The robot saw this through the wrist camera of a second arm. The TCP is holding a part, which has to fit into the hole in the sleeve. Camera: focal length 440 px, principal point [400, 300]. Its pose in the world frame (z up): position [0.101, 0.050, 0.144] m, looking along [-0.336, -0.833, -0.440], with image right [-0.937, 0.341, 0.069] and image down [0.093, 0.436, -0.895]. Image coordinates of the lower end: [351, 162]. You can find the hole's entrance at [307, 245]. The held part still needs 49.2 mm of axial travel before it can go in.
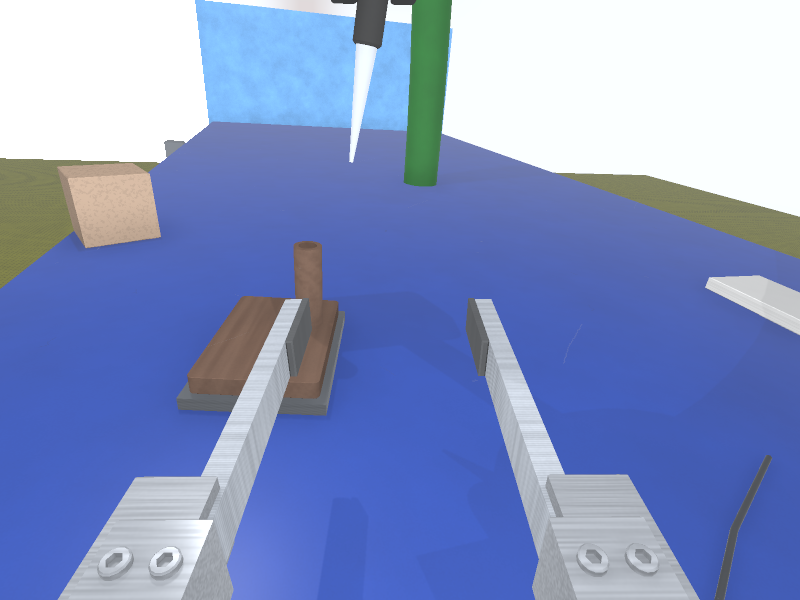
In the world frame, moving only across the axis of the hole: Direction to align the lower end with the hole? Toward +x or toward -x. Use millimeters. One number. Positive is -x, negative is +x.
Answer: -13.7
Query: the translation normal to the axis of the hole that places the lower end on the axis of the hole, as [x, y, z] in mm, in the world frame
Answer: [13.7, -35.5, 0.0]
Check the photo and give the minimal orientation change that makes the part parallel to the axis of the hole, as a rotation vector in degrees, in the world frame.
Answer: [0, 7, 0]
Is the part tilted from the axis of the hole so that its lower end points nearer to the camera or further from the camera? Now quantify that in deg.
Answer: Nearer, 1 degree
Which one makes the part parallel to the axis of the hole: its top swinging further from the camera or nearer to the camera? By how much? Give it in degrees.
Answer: Nearer, 1 degree
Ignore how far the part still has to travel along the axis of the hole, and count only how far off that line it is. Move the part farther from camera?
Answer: Yes
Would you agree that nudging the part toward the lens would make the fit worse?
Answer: Yes
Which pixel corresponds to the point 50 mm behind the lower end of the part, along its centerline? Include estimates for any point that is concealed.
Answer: [369, 28]
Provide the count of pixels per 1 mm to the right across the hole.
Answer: 1.9
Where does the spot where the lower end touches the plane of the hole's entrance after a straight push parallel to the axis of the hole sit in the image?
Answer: [349, 268]
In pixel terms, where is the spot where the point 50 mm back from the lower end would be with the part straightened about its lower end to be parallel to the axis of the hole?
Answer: [353, 25]
